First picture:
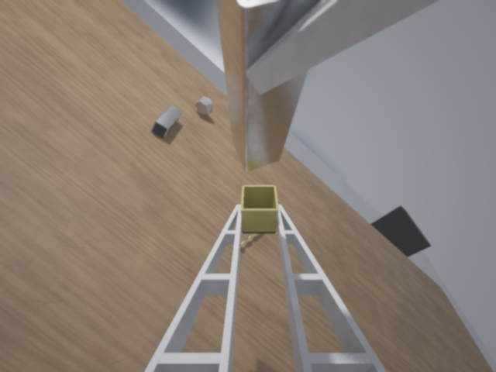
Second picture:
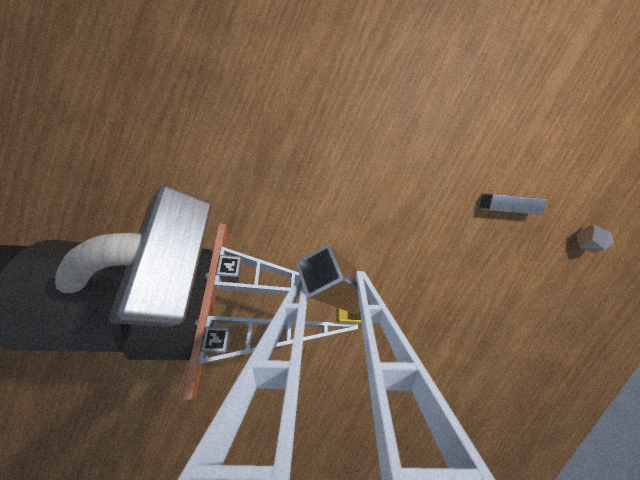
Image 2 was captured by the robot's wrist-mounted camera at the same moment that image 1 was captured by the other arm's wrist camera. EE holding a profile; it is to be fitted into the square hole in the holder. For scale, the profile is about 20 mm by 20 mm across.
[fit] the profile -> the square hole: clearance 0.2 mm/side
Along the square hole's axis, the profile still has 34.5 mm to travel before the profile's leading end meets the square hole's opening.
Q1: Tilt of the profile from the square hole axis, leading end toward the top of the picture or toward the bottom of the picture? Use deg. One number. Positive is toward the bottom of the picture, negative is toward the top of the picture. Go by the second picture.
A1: -1
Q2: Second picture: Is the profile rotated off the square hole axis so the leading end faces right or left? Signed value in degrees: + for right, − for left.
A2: 28
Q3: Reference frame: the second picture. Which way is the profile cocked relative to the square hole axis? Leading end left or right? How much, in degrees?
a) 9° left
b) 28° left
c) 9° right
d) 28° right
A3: d
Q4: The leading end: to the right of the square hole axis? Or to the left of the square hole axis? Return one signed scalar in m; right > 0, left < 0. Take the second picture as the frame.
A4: 0.0001
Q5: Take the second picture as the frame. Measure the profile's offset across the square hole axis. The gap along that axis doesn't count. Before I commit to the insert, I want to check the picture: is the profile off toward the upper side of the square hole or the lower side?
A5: It's off toward the upper side in the picture.
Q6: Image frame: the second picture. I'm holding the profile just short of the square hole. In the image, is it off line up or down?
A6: up
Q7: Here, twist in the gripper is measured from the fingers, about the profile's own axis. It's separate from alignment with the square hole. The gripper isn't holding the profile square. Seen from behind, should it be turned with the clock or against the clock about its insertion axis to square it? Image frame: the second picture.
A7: It should be turned with the clock.
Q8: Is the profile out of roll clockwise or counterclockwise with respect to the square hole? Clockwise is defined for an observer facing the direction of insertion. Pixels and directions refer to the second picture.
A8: counterclockwise
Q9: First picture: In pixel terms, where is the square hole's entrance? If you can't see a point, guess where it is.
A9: [259, 196]
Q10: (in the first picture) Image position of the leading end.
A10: [256, 150]
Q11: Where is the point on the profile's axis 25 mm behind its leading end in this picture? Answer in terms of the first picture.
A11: [258, 119]
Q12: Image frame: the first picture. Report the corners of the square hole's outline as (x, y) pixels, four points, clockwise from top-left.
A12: [244, 186], [274, 186], [276, 208], [242, 208]
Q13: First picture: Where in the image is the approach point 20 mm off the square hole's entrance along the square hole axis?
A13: [260, 172]
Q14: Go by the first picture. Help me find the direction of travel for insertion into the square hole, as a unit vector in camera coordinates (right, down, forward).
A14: [0.00, 0.76, 0.65]
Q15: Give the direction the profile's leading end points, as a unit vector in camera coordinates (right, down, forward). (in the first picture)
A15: [-0.03, 0.37, 0.93]
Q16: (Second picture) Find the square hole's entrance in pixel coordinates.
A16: [352, 306]
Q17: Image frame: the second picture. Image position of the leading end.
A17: [361, 295]
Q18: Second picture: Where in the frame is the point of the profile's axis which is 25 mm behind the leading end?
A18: [349, 288]
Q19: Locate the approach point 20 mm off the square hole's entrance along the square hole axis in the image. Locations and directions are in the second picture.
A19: [357, 302]
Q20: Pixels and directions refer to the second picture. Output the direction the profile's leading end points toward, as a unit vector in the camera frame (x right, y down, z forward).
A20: [0.40, 0.36, 0.84]
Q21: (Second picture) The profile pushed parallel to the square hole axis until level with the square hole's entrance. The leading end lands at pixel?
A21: [352, 304]
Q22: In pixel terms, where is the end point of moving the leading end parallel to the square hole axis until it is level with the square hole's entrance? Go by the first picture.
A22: [255, 196]
